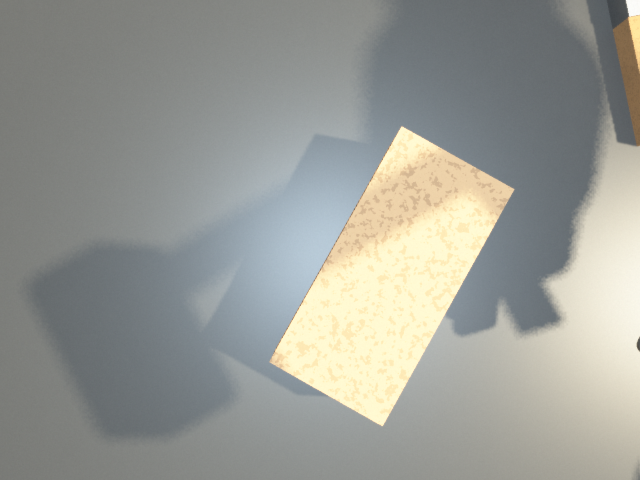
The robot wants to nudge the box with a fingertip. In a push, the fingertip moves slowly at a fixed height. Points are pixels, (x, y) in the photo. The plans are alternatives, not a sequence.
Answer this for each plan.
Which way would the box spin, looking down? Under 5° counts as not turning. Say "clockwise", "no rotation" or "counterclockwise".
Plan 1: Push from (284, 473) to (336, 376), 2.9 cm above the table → no rotation
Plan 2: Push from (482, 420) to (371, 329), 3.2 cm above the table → clockwise
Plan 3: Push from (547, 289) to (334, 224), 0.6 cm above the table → counterclockwise
